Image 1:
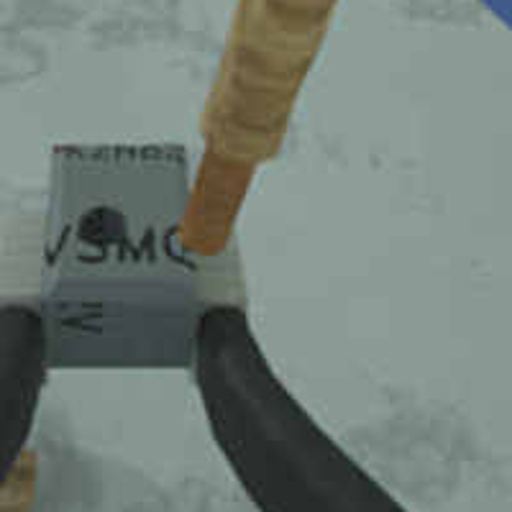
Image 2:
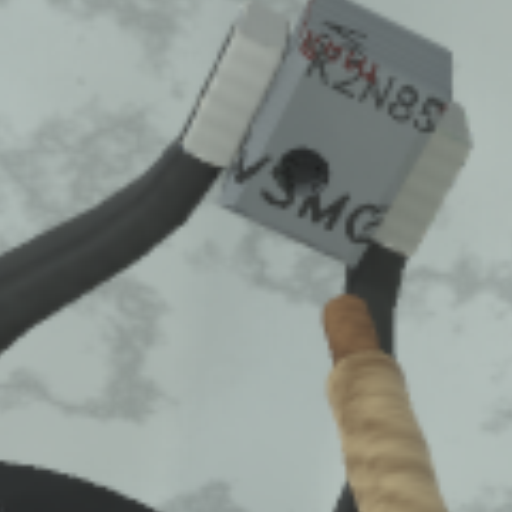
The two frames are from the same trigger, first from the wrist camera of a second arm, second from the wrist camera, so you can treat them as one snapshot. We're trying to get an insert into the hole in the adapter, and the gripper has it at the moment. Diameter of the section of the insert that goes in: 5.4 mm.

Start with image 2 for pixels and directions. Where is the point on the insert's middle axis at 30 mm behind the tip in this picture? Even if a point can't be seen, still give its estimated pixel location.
(390, 471)
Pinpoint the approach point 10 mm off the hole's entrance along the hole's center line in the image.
(294, 213)
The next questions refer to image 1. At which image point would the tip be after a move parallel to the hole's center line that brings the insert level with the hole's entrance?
(195, 290)
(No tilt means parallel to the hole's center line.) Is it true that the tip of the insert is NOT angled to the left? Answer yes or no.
no
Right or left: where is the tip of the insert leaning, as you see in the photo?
left
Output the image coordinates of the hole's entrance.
(103, 225)
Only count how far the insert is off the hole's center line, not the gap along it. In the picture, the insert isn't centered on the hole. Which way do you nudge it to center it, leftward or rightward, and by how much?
Leftward, 11.2 mm
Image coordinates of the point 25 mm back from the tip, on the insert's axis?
(270, 48)
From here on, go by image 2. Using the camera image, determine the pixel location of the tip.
(344, 314)
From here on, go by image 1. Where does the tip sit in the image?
(201, 237)
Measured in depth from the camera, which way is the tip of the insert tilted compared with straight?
Toward the camera
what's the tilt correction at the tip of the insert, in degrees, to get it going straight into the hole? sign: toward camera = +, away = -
-7°
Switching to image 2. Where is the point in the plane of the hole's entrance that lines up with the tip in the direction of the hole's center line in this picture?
(350, 272)
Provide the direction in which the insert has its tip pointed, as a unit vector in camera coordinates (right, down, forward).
[-0.19, -0.52, 0.83]
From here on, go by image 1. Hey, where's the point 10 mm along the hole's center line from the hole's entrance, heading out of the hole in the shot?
(103, 170)
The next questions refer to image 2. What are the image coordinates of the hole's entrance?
(303, 172)
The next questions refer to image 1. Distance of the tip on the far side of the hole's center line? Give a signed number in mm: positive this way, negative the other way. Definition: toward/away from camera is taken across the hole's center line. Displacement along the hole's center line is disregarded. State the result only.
-8.2
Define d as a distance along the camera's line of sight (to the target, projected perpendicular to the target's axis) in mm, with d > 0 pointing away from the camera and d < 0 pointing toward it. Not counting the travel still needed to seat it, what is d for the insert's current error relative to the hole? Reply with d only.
-8.2
